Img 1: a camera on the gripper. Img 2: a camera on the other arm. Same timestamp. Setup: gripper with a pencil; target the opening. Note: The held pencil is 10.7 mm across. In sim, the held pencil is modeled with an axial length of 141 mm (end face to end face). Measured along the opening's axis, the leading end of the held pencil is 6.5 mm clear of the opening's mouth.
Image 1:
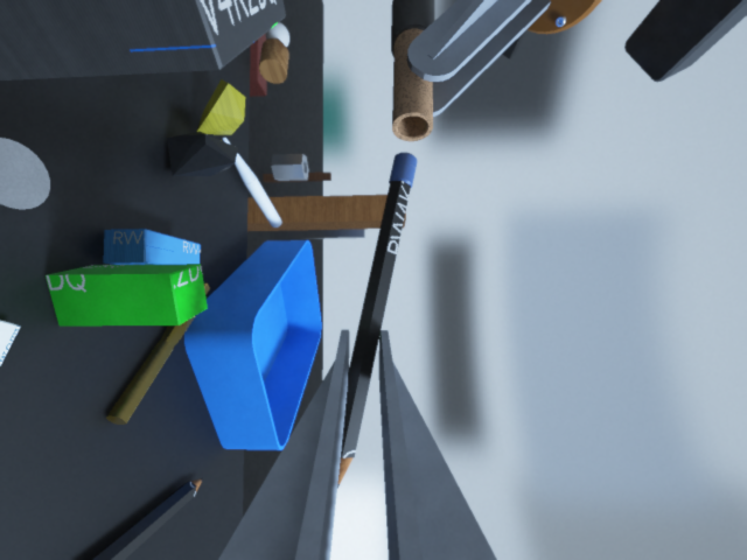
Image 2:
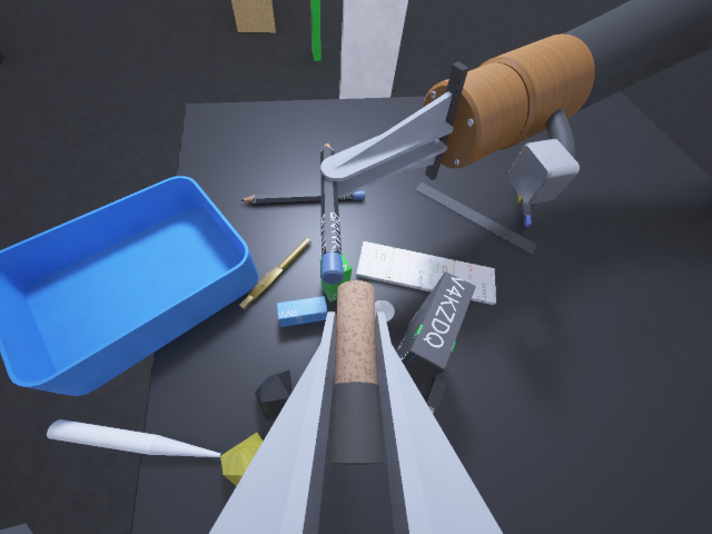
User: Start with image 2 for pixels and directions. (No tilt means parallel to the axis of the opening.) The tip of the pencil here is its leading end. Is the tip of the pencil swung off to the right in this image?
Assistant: Yes.

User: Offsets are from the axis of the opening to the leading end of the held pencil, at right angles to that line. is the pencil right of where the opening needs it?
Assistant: no

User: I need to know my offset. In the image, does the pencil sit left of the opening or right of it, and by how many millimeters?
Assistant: Left of it, 11 mm

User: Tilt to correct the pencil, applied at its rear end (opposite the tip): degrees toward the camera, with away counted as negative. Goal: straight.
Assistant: 10°

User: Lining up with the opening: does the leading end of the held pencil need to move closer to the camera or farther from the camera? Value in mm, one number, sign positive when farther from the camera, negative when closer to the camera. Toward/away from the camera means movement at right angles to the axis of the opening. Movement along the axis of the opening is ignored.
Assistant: -2

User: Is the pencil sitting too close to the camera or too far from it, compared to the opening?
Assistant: Too far

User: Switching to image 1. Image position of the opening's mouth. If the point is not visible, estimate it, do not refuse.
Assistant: (412, 128)

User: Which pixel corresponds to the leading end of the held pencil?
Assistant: (406, 157)

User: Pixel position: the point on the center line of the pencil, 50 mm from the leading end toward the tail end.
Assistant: (383, 263)

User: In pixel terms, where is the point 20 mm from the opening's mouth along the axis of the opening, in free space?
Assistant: (412, 169)

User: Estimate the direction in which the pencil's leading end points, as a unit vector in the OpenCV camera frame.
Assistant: [0.21, -0.96, 0.17]

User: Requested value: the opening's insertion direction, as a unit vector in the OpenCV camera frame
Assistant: [0.04, -0.97, 0.25]

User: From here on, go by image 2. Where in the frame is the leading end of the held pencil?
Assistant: (332, 278)

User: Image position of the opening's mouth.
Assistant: (356, 289)

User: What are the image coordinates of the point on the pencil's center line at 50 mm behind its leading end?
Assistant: (330, 214)

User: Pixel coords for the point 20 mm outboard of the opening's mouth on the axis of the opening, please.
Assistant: (356, 254)

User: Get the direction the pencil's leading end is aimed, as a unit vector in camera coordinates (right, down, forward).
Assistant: [0.08, 0.74, -0.67]

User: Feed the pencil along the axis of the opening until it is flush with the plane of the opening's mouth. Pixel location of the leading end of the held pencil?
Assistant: (332, 290)

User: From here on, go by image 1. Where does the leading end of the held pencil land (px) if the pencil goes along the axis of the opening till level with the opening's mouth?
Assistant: (406, 145)
